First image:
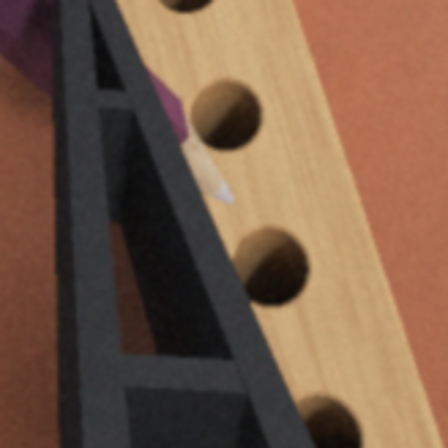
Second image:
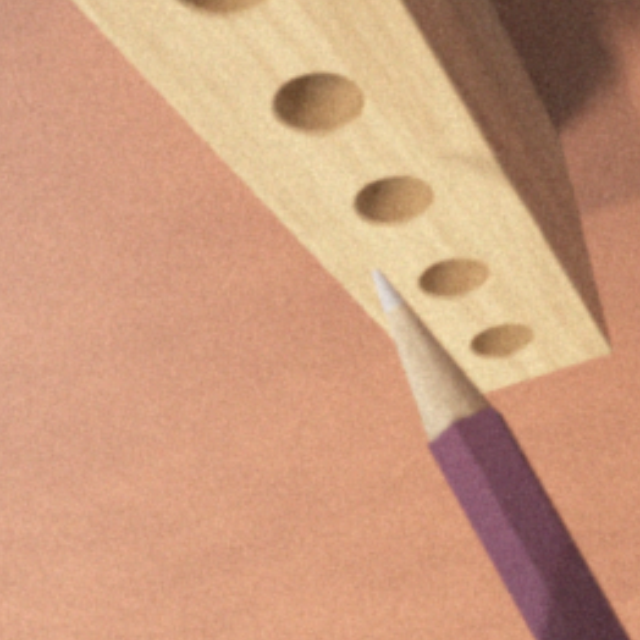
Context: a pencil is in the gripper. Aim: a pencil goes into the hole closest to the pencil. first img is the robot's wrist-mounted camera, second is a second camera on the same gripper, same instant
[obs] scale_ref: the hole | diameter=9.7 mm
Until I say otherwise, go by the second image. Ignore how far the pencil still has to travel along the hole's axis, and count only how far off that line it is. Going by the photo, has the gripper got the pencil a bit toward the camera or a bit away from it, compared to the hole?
A bit away from the camera, 3.2 mm.
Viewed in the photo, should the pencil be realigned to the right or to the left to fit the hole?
Left
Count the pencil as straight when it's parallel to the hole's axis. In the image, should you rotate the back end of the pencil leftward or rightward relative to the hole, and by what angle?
Leftward, 17.8°
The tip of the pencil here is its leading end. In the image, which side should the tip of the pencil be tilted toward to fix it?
Right
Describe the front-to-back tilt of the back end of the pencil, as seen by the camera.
Leaning away from the camera
